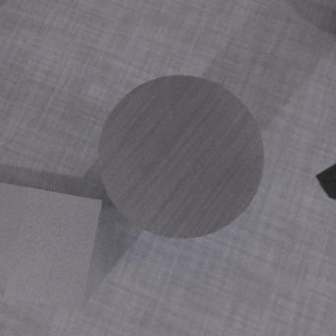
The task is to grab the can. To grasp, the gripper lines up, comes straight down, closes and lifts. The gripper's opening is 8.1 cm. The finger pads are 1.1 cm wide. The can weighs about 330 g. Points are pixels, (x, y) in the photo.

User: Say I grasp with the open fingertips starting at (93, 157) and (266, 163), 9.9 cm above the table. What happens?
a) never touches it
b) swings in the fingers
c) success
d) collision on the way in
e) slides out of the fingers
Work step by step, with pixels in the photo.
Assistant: Way in: clear.
The fingers overlap it by 2.3 cm from their tips.
Width at the pads: 6.5 cm
Once gripped, the pads press on it head-on.
Weight: about 330 g
Center of mass: (173, 171), 0.1 cm horizontally from the middle of where it's gripped
The pads can hold that.
Answer: c
